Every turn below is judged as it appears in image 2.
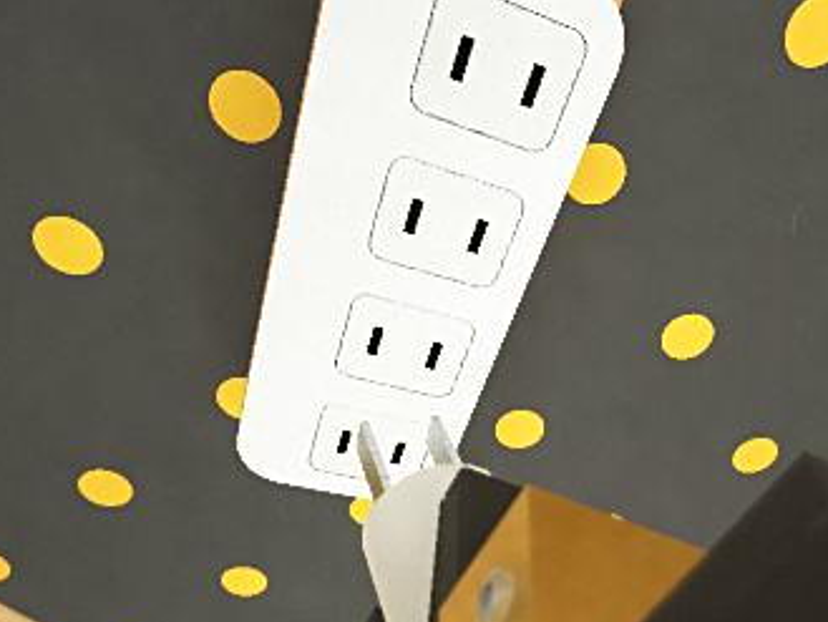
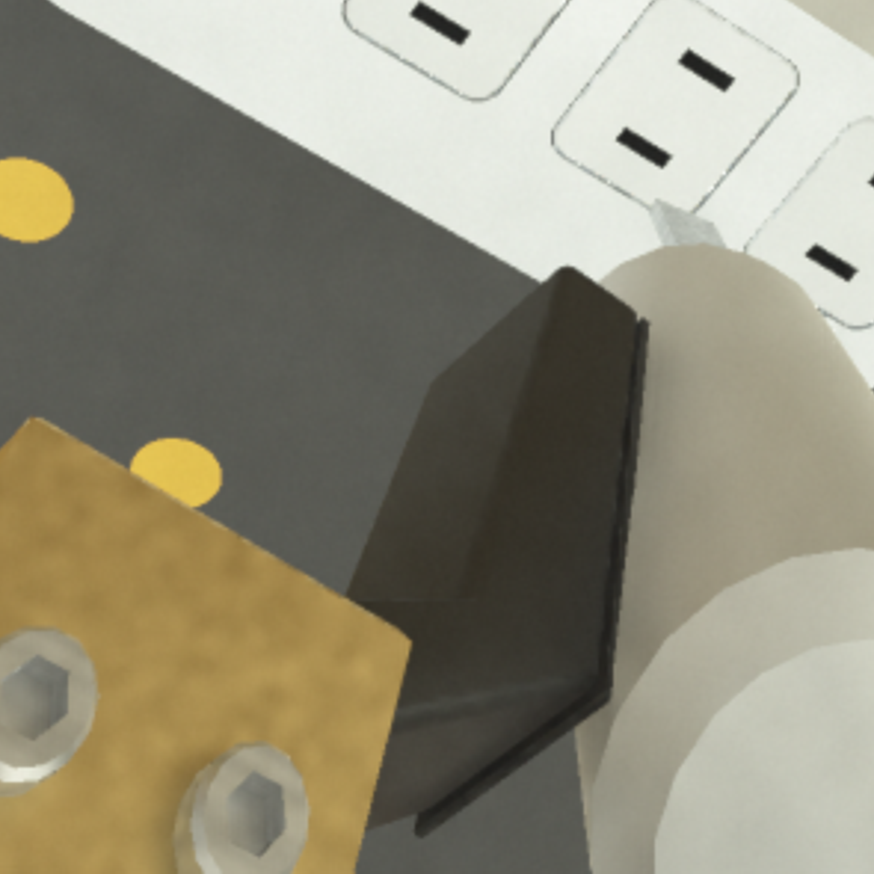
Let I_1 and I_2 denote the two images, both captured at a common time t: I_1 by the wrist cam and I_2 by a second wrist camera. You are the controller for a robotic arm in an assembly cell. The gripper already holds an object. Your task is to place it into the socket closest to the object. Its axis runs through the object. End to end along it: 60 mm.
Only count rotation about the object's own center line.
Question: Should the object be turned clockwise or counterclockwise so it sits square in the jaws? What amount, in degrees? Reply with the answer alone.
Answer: Clockwise, 13°
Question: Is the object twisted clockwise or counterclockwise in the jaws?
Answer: Counterclockwise
